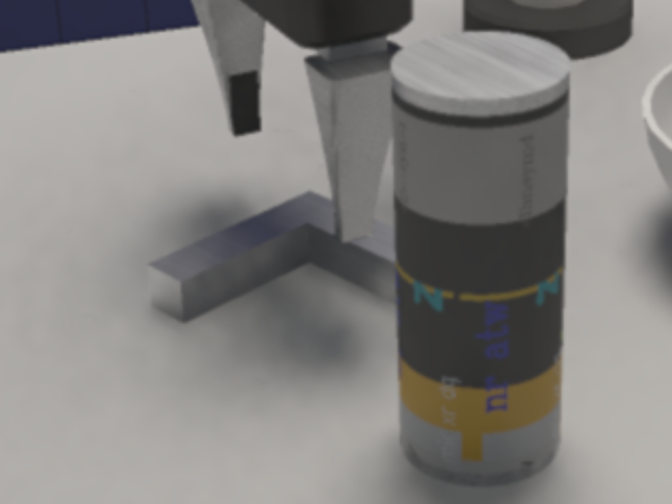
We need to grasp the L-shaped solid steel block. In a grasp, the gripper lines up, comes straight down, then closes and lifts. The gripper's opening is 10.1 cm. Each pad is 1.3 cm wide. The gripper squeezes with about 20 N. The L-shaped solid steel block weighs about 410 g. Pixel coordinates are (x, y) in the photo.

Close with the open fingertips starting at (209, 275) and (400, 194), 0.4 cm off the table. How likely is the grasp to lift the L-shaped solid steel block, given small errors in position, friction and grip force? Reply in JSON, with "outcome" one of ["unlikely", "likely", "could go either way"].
{"outcome": "unlikely"}
